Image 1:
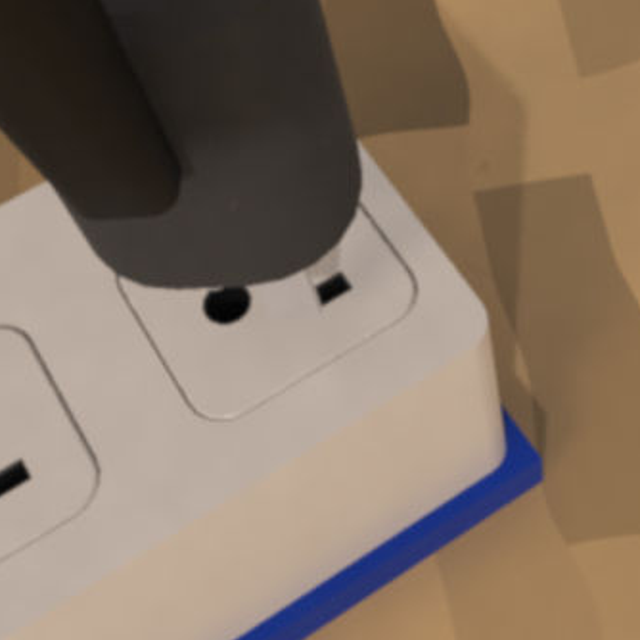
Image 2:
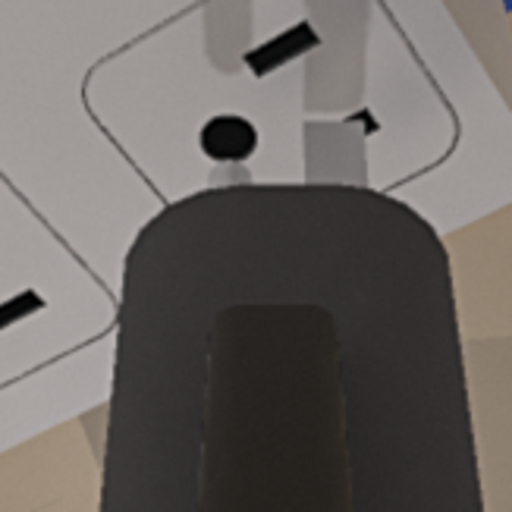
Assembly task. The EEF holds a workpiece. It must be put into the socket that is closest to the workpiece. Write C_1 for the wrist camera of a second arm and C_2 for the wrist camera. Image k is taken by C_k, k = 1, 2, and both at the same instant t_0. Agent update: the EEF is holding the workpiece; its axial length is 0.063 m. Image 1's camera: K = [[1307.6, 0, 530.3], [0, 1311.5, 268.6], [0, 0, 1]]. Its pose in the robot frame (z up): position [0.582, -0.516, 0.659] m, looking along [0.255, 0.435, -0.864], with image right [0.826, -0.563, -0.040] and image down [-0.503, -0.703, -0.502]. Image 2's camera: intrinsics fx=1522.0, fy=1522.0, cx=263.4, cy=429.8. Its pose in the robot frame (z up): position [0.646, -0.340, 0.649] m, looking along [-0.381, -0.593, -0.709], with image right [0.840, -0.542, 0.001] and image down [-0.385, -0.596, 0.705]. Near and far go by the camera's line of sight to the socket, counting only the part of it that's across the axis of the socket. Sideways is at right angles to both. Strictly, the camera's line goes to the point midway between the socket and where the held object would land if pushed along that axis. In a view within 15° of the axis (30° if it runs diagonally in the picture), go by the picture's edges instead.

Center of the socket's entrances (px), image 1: [265, 280]
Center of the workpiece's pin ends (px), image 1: [261, 274]
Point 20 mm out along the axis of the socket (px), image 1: [230, 199]
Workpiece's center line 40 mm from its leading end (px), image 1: [177, 80]
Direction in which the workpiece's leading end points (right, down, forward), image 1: [0.04, 0.50, 0.86]
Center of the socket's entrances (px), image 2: [272, 114]
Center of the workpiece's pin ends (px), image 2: [284, 175]
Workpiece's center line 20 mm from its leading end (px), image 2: [286, 294]
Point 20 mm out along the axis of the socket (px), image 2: [274, 225]
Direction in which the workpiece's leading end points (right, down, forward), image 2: [0.00, -0.70, 0.71]
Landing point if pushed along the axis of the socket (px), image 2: [283, 138]
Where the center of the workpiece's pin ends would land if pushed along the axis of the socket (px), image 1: [272, 300]
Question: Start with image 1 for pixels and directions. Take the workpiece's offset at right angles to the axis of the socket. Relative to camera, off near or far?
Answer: Near
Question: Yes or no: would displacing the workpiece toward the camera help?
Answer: No
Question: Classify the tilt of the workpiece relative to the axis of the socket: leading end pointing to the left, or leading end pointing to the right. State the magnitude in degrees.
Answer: 0°
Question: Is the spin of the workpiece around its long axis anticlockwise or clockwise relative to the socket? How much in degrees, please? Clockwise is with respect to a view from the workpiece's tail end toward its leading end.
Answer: Clockwise, 32°
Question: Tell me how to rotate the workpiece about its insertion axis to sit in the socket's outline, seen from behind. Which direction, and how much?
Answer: Counterclockwise, 32 degrees
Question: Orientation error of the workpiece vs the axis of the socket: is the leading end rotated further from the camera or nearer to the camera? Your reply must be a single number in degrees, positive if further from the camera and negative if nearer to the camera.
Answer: 0
